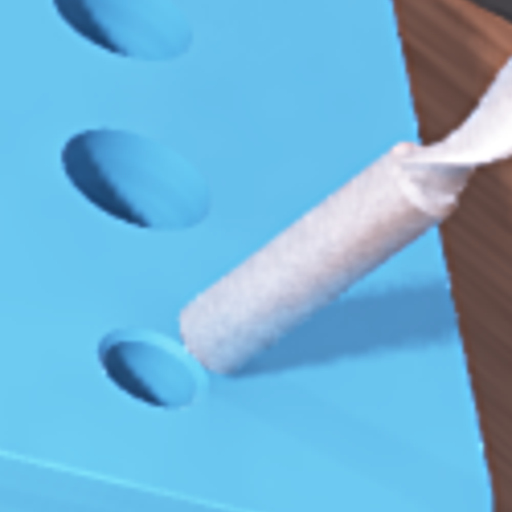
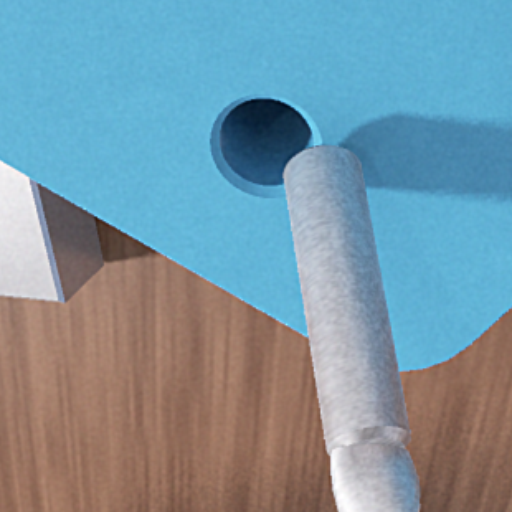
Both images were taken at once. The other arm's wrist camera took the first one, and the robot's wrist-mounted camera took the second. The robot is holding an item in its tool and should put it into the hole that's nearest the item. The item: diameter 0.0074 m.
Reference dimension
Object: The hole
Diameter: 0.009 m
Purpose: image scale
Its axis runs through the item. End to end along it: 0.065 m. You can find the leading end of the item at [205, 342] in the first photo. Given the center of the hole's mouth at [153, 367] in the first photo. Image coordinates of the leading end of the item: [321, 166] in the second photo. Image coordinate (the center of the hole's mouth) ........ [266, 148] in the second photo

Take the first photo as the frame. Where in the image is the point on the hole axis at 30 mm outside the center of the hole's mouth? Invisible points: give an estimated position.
[279, 106]
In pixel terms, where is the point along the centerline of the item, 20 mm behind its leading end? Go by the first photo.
[356, 230]
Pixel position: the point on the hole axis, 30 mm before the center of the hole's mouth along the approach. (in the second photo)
[255, 365]
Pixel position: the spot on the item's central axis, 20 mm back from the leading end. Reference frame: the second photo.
[354, 356]
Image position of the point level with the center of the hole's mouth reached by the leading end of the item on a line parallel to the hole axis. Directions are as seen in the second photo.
[321, 153]
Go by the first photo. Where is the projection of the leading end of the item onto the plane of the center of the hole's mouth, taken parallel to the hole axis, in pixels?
[197, 359]
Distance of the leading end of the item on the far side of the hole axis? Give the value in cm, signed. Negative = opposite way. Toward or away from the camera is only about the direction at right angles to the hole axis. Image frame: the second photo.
0.0
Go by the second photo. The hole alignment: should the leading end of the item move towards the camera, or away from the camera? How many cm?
0.0 cm
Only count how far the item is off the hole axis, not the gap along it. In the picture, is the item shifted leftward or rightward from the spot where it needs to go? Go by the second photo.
It's shifted rightward.
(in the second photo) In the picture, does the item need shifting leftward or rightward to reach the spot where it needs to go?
It needs shifting leftward.
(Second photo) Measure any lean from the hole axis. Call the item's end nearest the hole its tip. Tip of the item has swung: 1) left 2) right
1
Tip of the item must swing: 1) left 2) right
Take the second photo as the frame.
2
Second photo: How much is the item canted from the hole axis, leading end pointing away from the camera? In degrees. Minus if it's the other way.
-20.1
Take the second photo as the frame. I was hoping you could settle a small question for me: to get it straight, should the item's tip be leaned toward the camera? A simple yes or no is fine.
No
